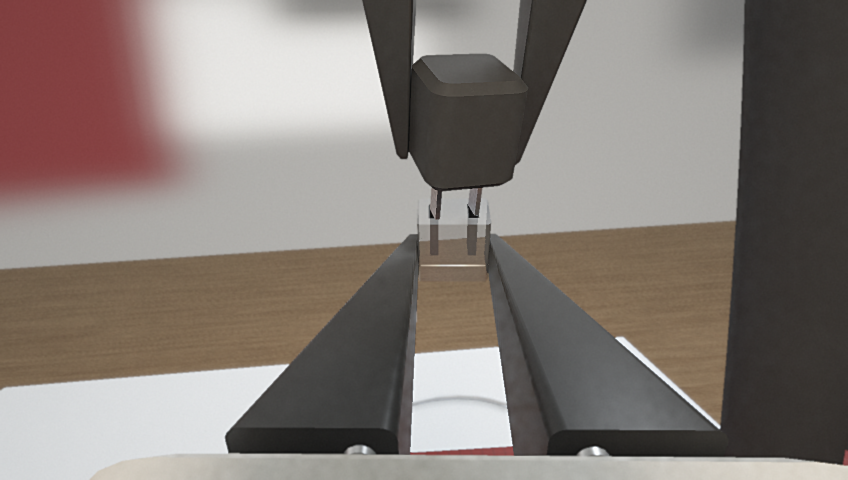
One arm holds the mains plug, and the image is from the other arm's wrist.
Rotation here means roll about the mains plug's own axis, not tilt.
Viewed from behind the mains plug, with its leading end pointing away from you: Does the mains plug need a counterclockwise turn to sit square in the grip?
No
